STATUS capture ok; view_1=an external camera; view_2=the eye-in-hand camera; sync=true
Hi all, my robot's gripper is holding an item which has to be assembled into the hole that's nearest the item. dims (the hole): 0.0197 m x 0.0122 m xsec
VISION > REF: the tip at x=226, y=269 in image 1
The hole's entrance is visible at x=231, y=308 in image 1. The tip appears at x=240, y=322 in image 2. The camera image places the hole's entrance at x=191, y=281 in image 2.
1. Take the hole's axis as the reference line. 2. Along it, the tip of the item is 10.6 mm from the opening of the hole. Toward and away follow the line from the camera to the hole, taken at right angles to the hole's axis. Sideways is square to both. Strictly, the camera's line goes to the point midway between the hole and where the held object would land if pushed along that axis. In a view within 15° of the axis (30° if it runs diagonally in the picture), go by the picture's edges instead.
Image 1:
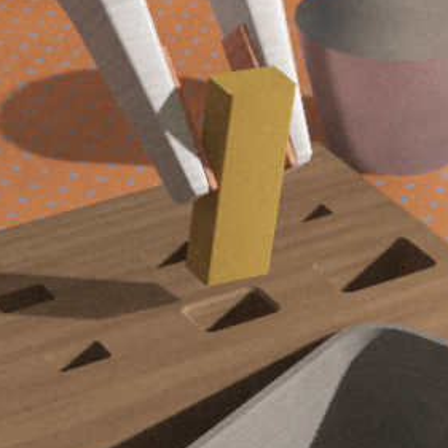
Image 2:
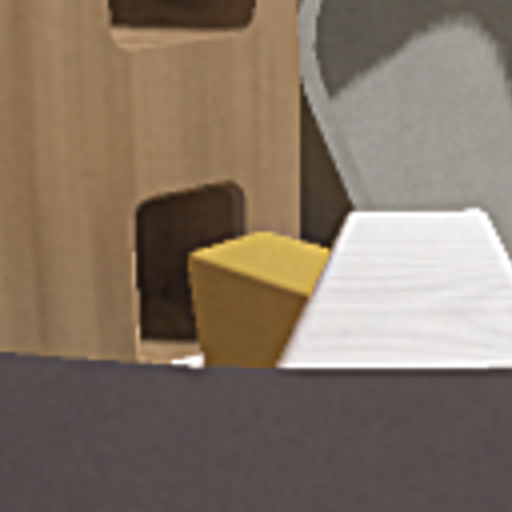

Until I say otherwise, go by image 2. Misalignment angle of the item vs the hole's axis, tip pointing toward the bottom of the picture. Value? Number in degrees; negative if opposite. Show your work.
Tip at x=240, y=322
10 mm back along its center line: x=304, y=347
If it were straight, that would be at x=299, y=360
The difference has a component of 14.1 px toward the top of the picture
At about 10.32 px/mm, that's 14.1 / 10.32 = 1.4 mm
Its rear end leans asin(1.4 / 10) = 8° that way, so its tip points toward the bottom of the picture
=> 8
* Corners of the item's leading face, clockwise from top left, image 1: x=183, y=265, x=247, y=252, x=269, y=273, x=205, y=286
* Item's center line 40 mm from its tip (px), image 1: x=247, y=116
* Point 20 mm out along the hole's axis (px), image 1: x=229, y=235
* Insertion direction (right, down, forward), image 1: [0.00, 0.79, 0.61]
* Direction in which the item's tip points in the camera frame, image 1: [-0.14, 0.79, 0.60]
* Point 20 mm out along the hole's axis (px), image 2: x=302, y=352
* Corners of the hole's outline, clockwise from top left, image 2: x=137, y=207, x=238, y=185, x=242, y=347, x=146, y=374
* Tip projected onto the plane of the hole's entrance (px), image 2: x=184, y=286
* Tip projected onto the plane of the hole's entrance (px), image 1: x=227, y=307
